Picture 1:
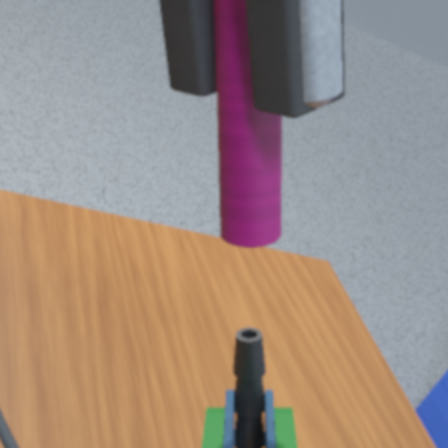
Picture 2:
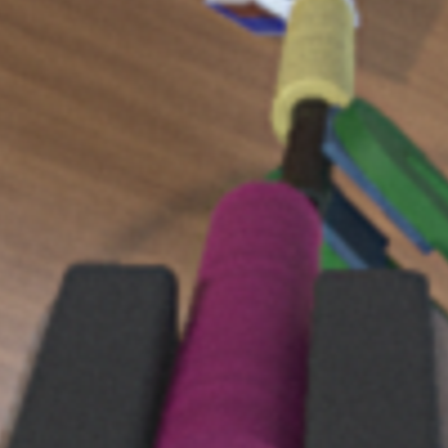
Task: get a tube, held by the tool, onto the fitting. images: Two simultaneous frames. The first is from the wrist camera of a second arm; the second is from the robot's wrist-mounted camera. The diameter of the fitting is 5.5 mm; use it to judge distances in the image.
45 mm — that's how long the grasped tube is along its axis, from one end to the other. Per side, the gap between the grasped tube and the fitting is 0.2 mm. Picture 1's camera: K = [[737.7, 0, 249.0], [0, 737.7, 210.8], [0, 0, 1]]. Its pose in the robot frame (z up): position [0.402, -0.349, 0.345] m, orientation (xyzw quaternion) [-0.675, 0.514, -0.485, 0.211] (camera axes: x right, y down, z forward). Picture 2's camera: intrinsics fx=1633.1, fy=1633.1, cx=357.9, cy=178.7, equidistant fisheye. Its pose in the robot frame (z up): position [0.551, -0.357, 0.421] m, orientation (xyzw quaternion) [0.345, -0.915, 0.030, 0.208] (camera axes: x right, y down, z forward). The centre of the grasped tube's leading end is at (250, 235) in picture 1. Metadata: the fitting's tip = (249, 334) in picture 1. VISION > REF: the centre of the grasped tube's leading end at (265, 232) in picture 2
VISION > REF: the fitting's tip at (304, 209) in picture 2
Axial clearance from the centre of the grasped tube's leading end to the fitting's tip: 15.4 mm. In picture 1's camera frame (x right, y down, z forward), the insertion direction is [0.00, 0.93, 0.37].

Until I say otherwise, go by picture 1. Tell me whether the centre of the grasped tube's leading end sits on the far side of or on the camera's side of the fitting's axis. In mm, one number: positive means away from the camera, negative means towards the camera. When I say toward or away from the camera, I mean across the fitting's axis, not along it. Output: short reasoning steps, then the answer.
Picture 1: leading end at (250, 235), fitting at (249, 334)
Picture 2: leading end at (265, 232), fitting at (304, 209)
Let g be the gap along the axis, d the offset away from picture 1's camera, and s the offset to the right in picture 1
s ≈ 0.3 mm
In picture 1 it looks 15.5 mm out along the axis: 0.85 g + 0.52 d = 15.5
In picture 2 it looks 2.3 mm out along the axis: 0.35 g - 0.62 d - 0.7 s = 2.3
Solving: g = 15.4 mm, d = 4.6 mm
Final answer: 4.6
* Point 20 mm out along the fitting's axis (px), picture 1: (248, 219)
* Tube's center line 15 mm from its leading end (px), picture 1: (250, 145)
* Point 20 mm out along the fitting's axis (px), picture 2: (297, 291)
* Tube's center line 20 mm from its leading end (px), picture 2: (250, 329)
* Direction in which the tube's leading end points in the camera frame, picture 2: [0.00, -0.33, 0.94]
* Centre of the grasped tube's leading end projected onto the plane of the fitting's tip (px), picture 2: (274, 174)
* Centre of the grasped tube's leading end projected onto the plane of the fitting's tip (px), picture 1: (250, 320)
